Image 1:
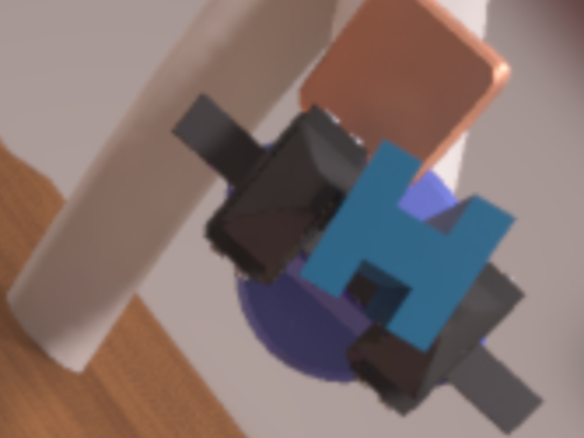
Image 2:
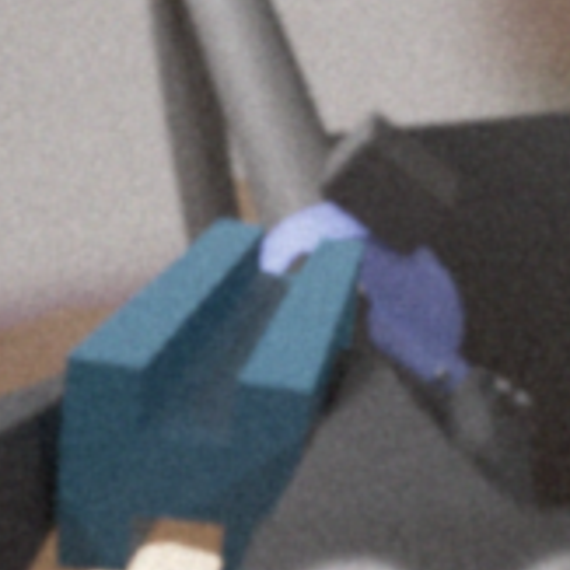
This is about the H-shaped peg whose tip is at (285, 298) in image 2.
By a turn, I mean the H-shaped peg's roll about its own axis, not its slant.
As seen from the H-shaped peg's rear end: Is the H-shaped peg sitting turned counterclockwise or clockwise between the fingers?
Clockwise
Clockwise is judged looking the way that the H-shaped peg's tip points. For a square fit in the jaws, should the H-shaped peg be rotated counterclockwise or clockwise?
Counterclockwise
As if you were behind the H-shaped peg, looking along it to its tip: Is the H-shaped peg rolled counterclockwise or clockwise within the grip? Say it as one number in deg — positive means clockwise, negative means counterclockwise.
10.4
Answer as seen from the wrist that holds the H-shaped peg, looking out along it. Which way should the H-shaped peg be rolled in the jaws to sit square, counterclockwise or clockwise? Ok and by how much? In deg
Counterclockwise, 10.4°
